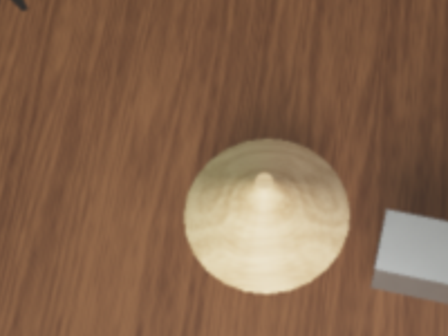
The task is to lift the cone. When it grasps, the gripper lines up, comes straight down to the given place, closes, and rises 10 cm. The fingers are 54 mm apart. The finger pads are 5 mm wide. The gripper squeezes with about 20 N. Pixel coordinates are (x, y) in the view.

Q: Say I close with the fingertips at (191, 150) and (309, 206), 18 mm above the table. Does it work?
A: No.
